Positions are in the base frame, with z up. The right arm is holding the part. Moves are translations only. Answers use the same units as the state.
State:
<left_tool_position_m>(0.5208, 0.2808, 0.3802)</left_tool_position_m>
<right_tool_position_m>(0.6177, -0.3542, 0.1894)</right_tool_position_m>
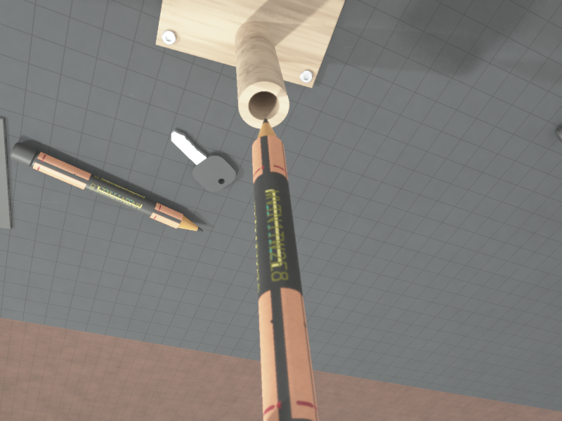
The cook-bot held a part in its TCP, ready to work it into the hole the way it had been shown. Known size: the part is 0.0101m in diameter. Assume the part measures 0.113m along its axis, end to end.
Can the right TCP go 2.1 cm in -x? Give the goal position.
(0.5967, -0.3542, 0.1894)
